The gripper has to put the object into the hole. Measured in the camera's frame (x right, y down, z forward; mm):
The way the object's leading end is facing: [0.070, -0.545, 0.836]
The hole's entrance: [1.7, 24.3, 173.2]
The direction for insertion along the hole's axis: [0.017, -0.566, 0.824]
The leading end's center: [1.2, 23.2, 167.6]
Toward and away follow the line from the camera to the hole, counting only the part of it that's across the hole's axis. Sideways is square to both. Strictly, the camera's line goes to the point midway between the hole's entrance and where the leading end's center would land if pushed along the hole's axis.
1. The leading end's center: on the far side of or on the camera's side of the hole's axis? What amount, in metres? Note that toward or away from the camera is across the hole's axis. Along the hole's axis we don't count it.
camera's side, 0.0040 m
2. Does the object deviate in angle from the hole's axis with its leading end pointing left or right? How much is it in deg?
right, 3.0°
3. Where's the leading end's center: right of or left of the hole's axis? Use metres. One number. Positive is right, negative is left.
-0.0004
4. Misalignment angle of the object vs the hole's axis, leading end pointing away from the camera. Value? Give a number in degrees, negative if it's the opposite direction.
1.4
